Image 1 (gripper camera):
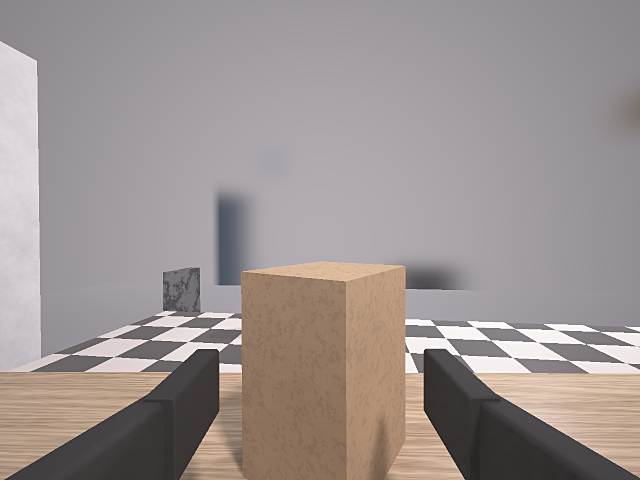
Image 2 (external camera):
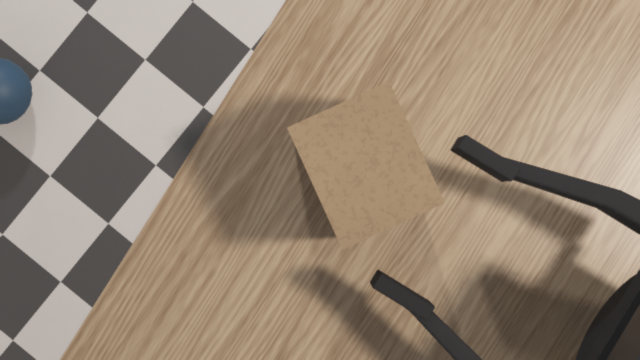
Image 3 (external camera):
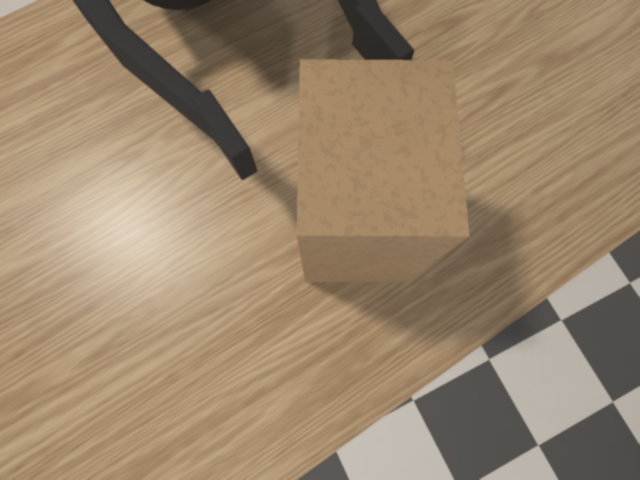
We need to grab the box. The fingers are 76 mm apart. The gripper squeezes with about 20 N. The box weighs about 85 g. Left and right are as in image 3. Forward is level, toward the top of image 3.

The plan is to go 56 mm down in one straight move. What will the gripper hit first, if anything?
The table
